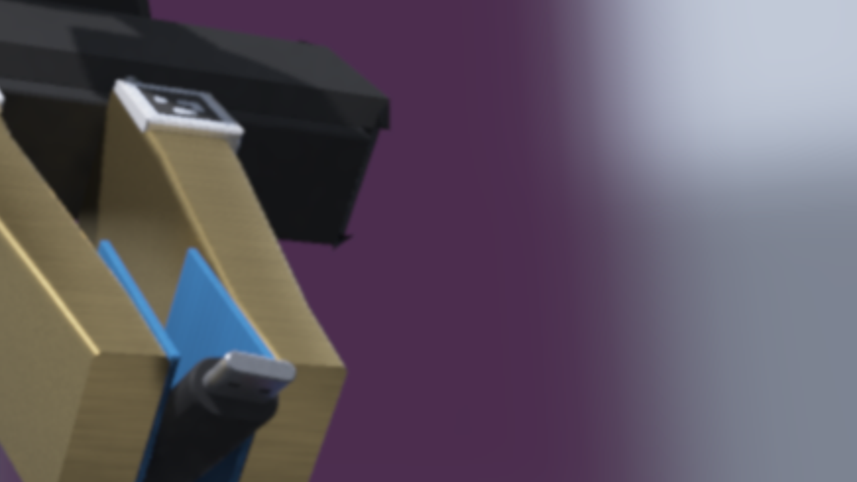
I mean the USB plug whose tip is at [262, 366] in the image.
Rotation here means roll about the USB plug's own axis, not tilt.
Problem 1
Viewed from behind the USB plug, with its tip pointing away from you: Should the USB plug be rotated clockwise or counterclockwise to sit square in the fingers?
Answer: clockwise

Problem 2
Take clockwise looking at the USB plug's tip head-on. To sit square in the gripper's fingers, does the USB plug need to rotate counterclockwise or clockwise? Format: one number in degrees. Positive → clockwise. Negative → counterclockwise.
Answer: -10

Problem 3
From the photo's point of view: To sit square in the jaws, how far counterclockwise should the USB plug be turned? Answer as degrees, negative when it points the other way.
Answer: 10

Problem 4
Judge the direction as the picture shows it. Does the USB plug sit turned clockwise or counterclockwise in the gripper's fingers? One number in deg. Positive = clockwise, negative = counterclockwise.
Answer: 10
